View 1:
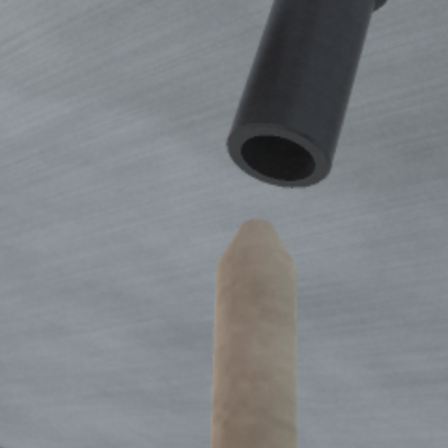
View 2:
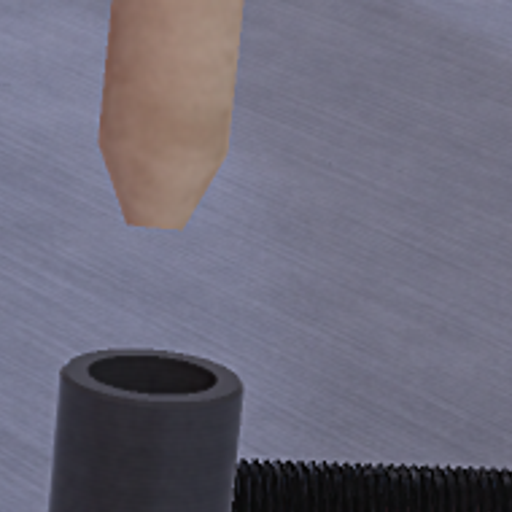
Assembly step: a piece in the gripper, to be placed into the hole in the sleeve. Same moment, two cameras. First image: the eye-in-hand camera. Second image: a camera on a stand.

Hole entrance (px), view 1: [277, 158]
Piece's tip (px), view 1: [256, 228]
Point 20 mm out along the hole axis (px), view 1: [241, 283]
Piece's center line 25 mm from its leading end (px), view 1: [254, 405]
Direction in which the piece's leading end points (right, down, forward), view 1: [0.00, -0.92, 0.39]
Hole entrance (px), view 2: [152, 374]
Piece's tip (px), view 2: [154, 227]
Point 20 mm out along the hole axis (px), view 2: [175, 129]
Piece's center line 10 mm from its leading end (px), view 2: [167, 98]
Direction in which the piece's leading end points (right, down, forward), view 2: [-0.09, 0.98, 0.18]
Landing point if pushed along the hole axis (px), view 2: [140, 373]
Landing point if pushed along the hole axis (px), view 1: [278, 154]

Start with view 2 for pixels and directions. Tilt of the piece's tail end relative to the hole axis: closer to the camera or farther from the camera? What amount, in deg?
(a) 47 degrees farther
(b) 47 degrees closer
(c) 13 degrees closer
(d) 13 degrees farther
d

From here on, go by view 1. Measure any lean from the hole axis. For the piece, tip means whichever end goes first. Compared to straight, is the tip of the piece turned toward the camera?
No

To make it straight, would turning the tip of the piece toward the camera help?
Yes

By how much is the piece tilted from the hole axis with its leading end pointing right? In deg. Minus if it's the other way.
-13

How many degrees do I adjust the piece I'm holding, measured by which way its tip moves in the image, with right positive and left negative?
13°
